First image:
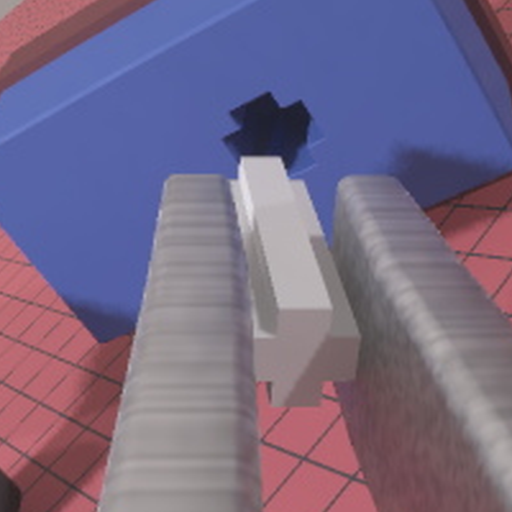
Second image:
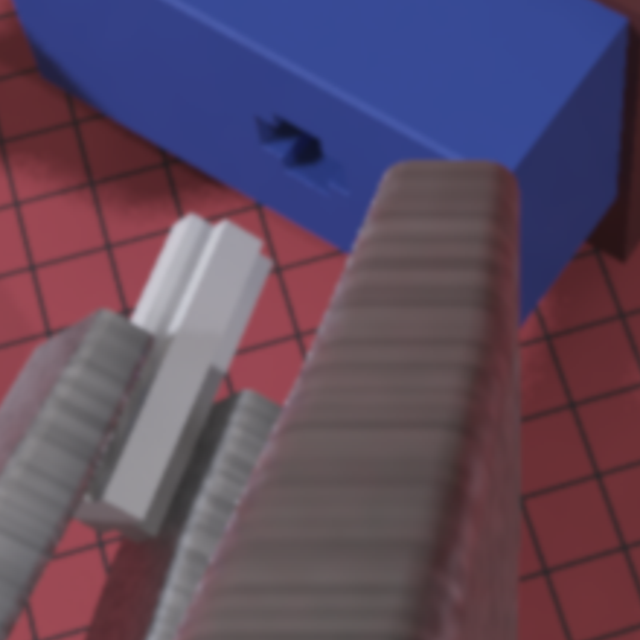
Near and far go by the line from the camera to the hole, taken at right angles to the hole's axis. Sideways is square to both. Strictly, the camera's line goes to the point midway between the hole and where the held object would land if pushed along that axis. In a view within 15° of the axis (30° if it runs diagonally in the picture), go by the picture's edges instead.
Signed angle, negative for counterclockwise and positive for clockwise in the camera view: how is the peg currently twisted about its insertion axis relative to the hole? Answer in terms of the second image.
35°
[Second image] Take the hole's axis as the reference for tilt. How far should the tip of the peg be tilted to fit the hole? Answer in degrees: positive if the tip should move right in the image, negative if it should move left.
+14°
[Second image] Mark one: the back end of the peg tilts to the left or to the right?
right
